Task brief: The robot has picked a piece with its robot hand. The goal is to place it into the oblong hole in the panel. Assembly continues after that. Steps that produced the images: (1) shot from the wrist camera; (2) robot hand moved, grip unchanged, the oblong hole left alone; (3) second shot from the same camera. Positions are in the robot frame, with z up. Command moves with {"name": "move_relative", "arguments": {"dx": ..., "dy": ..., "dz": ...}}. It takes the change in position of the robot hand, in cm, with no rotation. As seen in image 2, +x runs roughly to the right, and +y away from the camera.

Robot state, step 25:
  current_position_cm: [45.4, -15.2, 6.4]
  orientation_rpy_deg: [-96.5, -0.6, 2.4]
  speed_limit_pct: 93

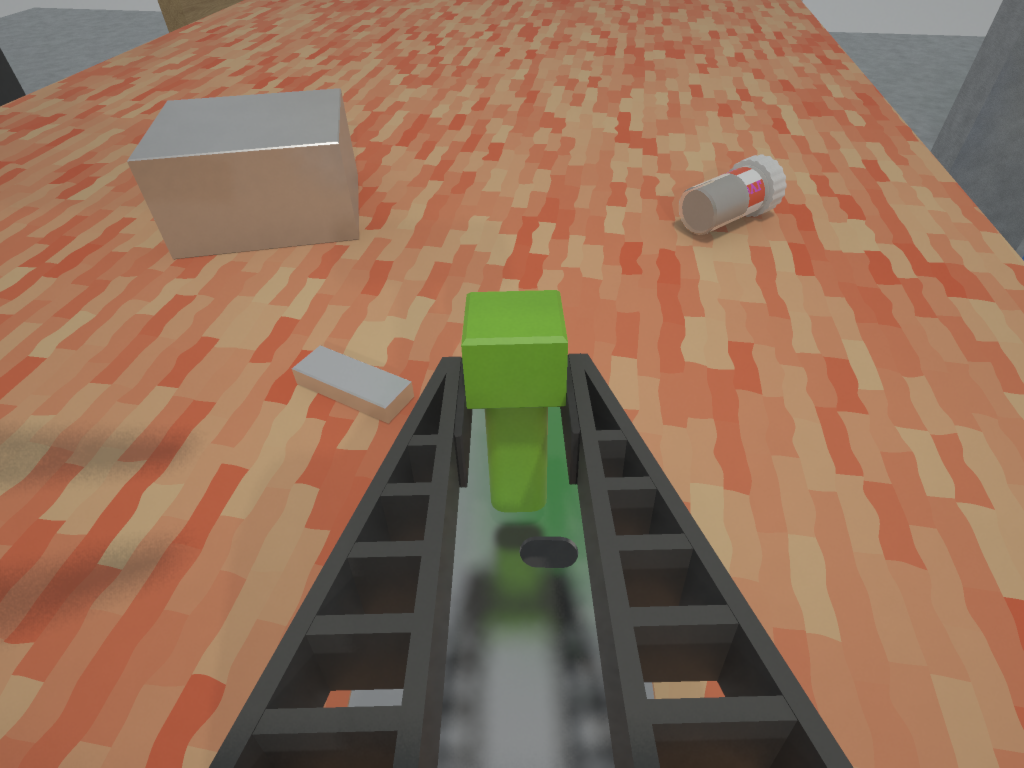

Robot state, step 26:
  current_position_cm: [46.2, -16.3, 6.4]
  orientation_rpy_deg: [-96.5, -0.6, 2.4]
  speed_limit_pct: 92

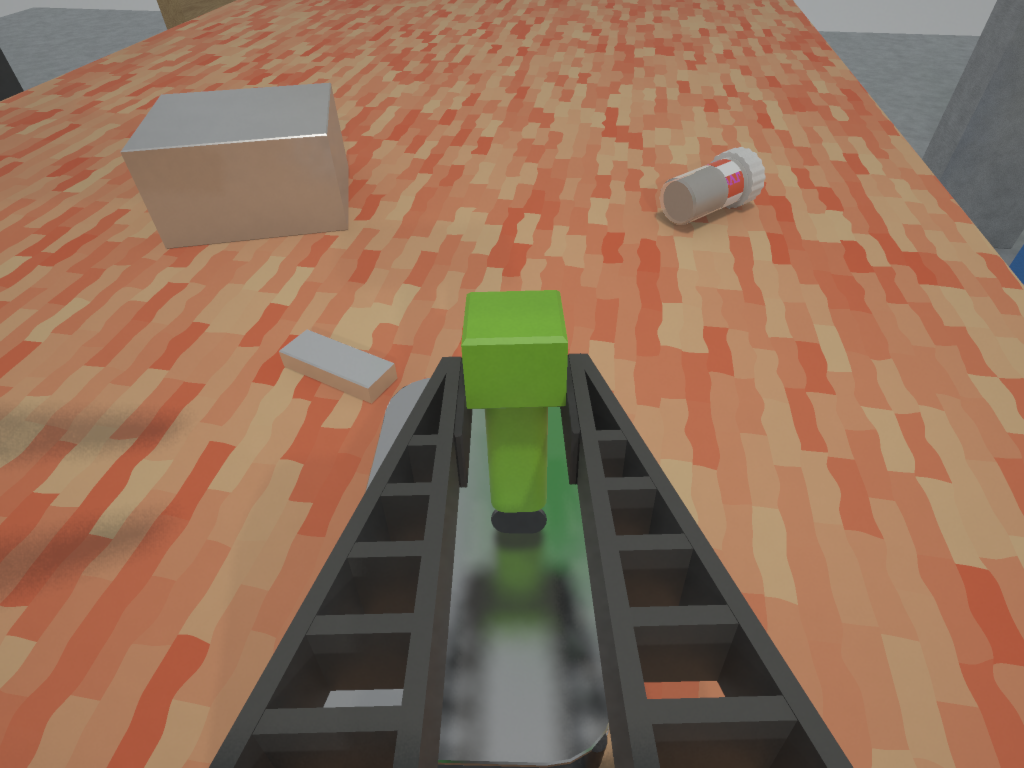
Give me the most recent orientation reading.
[-96.5, -0.6, 2.4]
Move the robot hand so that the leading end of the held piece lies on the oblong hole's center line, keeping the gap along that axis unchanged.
{"name": "move_relative", "arguments": {"dx": 0.0, "dy": 0.0, "dz": 0.0}}
